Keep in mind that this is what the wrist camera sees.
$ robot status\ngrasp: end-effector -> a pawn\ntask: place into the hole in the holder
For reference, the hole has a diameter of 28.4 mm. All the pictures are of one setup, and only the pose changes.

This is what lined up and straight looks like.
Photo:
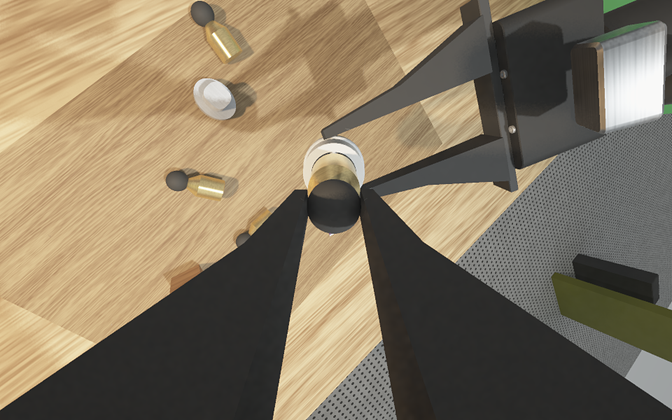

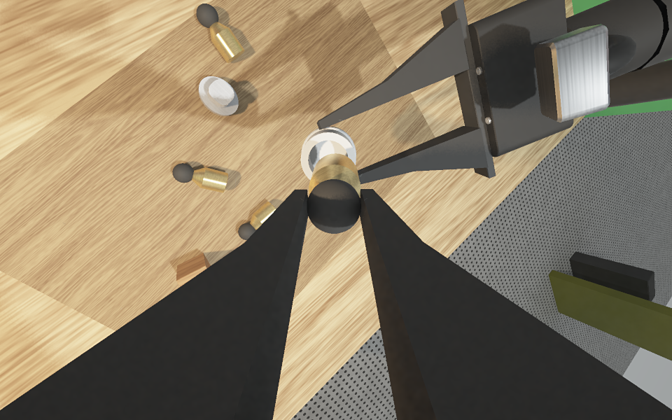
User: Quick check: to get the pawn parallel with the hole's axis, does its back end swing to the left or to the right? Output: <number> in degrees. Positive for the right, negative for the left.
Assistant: +1
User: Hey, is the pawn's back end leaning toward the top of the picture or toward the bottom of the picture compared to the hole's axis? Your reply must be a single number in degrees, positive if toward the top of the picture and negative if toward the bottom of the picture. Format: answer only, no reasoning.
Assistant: 0
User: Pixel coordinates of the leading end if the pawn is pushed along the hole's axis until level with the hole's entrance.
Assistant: [335, 165]

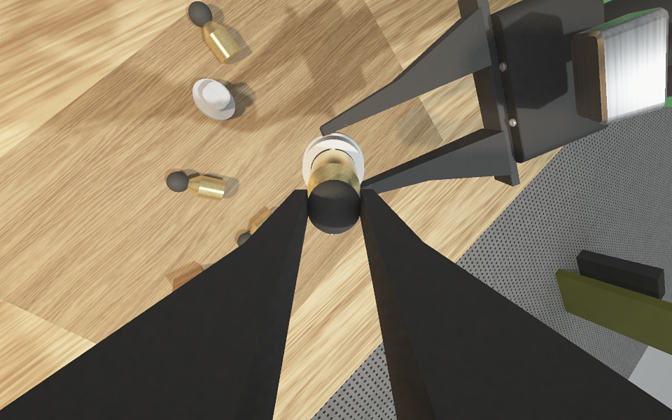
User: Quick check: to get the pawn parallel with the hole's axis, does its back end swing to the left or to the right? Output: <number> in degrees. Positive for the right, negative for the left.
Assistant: 0
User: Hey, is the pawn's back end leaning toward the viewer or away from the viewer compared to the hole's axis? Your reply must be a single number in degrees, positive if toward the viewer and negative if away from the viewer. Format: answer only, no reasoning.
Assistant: -3
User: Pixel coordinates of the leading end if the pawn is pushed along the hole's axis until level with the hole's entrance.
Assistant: [333, 170]

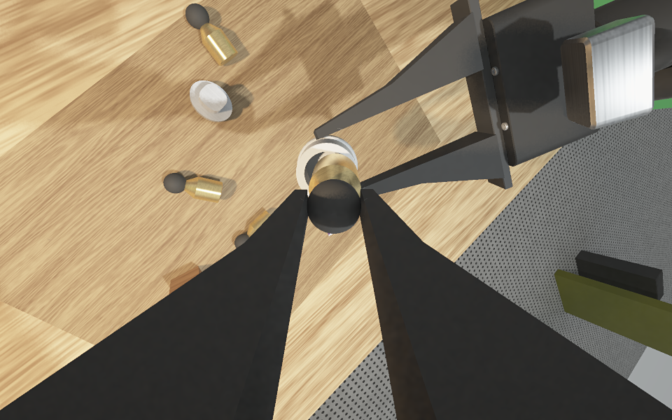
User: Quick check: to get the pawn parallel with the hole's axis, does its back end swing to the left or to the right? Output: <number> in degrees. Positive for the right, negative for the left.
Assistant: +1
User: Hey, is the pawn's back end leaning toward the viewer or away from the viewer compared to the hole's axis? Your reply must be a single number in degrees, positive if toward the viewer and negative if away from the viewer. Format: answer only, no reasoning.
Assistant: 0
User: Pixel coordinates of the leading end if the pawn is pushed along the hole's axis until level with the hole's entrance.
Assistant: [335, 174]
